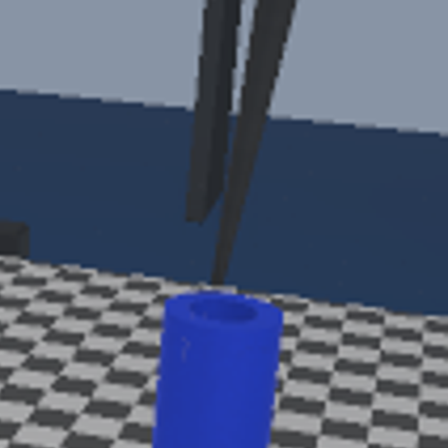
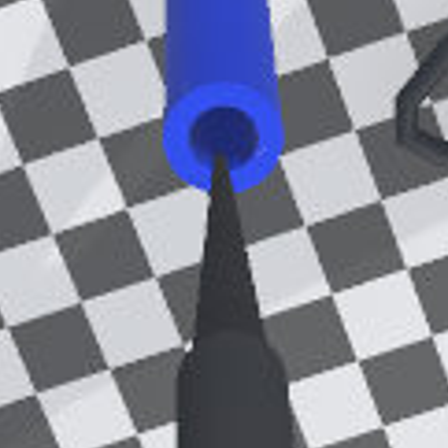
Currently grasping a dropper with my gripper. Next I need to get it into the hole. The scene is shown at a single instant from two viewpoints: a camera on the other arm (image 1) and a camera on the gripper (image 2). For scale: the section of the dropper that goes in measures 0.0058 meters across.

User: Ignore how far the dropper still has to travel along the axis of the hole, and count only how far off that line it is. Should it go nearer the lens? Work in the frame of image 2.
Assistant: Yes

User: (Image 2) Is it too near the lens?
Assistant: No

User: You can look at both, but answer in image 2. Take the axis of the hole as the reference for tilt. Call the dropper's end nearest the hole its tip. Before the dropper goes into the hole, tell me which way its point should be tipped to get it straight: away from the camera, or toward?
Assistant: Toward
